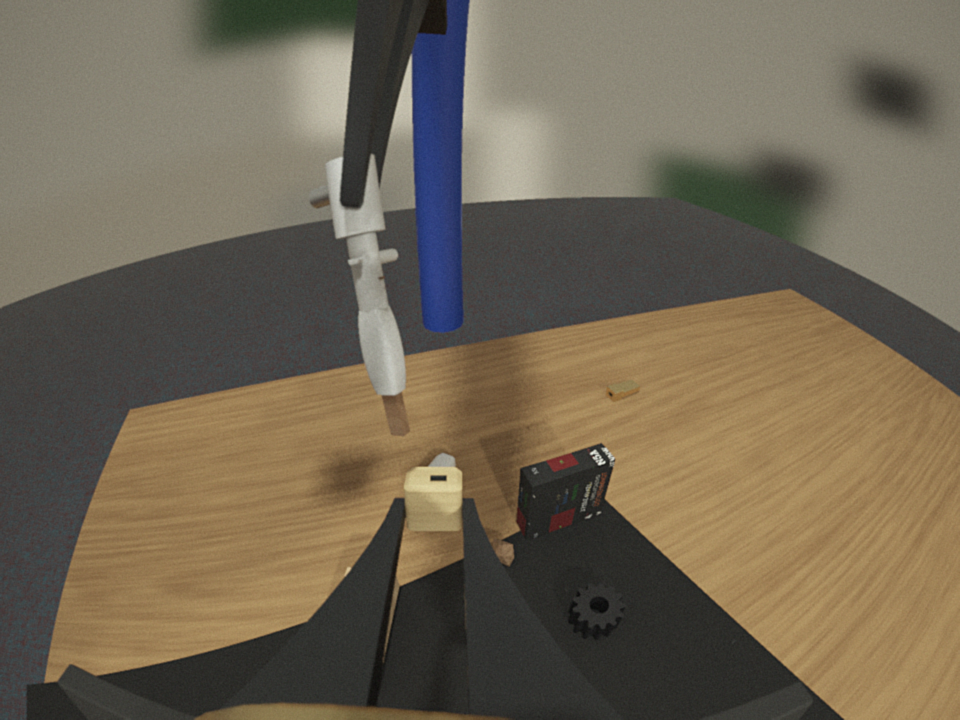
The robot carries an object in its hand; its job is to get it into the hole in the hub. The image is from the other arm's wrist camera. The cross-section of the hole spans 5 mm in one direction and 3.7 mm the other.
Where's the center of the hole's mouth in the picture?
(438, 478)

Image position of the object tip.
(400, 433)

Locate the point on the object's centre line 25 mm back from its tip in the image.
(382, 350)

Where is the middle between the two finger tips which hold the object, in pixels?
(358, 210)

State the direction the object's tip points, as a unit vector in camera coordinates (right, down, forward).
[0.14, 0.95, 0.28]

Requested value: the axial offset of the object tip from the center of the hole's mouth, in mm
15.8

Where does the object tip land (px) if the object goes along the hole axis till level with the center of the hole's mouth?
(403, 480)

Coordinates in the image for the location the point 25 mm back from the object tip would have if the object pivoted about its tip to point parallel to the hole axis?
(397, 348)

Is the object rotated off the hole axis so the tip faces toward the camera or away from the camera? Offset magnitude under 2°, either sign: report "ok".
ok

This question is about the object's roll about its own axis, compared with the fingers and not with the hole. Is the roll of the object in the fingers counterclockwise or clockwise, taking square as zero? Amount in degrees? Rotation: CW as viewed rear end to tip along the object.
Hard to tell from this view: somewhere between 40° clockwise and 11° clockwise. I'd look again from closer, or from another side.

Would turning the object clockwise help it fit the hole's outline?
No.

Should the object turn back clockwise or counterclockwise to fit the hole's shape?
counterclockwise

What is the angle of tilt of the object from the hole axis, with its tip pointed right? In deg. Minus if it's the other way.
9

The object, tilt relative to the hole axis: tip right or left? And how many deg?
9° right

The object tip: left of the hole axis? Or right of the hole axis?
Left

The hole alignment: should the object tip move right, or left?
Right
